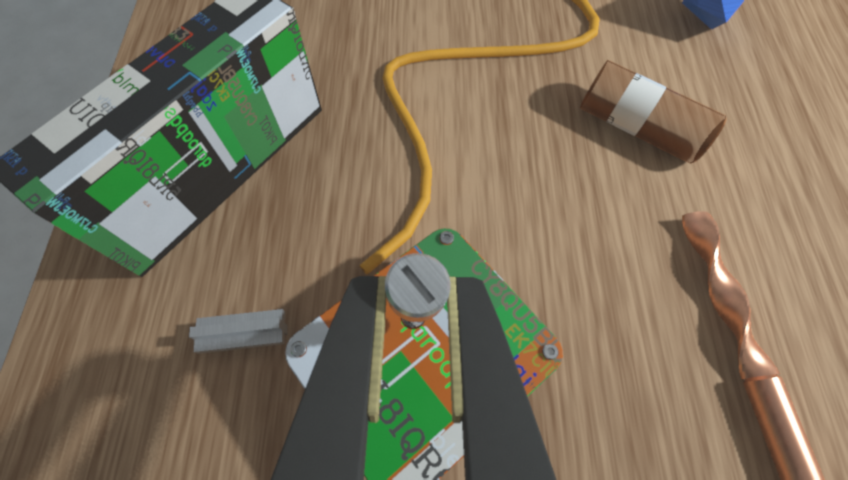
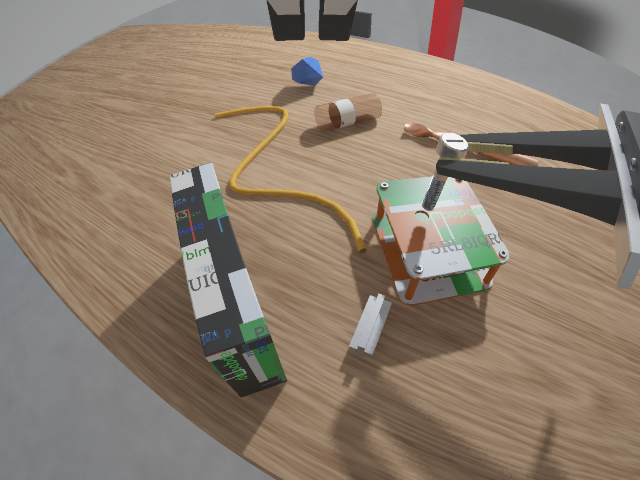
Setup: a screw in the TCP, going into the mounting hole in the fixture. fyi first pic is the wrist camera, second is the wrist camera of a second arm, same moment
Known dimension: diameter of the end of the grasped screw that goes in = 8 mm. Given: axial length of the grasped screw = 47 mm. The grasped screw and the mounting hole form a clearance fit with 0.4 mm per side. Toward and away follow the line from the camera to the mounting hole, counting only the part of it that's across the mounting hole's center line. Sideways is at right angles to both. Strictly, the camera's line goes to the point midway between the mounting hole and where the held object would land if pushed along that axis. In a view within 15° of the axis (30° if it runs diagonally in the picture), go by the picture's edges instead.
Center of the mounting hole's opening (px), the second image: (421, 215)
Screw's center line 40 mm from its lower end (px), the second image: (450, 152)
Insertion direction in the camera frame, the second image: [0.01, 0.62, 0.78]
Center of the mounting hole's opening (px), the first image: (413, 316)
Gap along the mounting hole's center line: 9 mm
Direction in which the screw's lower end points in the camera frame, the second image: [-0.09, 0.60, 0.79]
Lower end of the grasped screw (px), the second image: (427, 206)
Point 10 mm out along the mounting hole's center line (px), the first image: (412, 309)
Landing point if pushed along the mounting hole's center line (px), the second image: (424, 216)
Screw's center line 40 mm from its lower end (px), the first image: (416, 290)
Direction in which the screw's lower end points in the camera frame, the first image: [-0.05, 0.31, 0.95]
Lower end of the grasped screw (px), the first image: (412, 315)
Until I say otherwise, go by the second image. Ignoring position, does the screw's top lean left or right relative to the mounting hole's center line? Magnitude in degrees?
Right, 6 deg
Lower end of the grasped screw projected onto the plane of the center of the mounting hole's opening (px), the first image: (412, 322)
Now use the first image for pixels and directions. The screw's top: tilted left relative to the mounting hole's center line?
No
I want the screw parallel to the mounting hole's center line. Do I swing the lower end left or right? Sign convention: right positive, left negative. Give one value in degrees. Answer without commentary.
+2
